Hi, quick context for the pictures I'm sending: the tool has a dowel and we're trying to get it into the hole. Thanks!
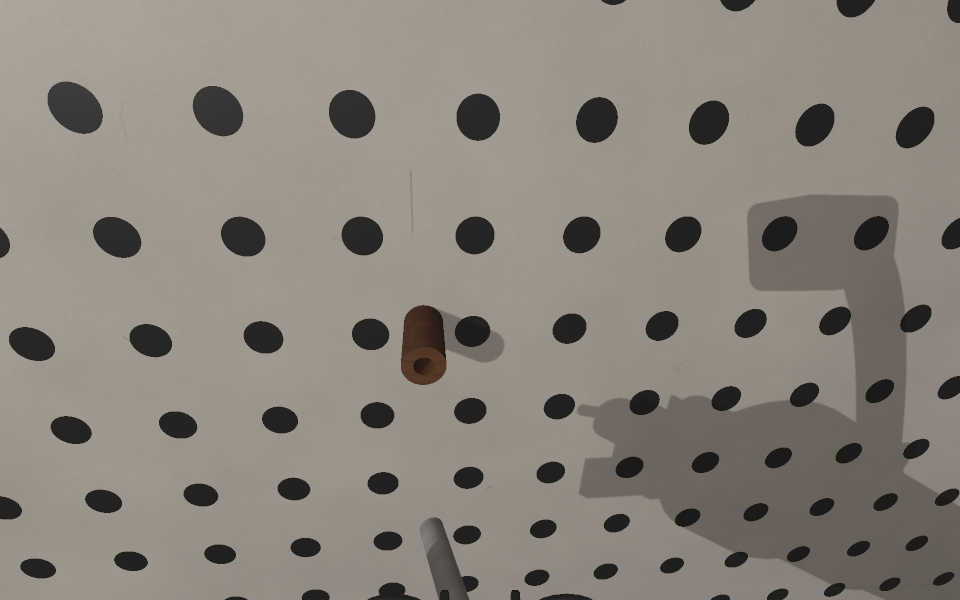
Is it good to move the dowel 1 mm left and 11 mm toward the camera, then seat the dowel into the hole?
Not yet. Tilt the dowel's back end 12° left and 10° away from the camera, pivoting on its tip. Then make that move, and slide it straight in.
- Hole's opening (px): [423, 366]
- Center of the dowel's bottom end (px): [431, 527]
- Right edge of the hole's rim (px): [434, 365]
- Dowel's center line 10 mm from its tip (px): [443, 567]
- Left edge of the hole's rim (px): [413, 366]
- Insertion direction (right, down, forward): [-0.11, -0.44, 0.89]
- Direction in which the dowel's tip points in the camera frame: [-0.32, -0.27, 0.91]
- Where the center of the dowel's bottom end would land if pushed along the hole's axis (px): [428, 398]
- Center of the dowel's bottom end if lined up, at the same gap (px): [424, 488]
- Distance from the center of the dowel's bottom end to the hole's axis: 11 mm
